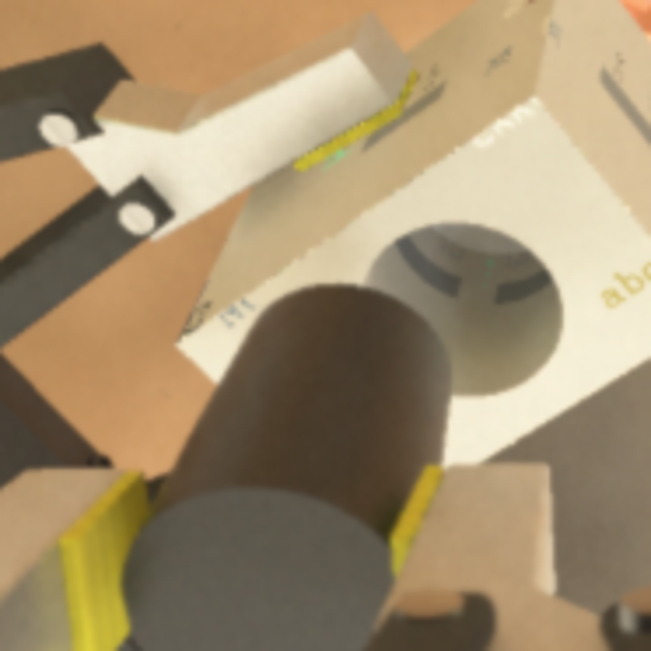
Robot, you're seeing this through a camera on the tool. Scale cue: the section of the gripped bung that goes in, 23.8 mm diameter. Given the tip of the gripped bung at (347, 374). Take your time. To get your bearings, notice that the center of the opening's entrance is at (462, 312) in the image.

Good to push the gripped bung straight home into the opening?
No. Move the gripped bung 10.3 mm to the right and 6.6 mm away from the viewer. Then slide it straight in.
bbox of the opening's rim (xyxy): [361, 222, 563, 397]
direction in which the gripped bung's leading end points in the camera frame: [-0.01, -0.55, 0.84]
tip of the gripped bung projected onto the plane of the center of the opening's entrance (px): (391, 241)
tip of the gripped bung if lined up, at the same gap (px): (429, 450)
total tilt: 0.0°
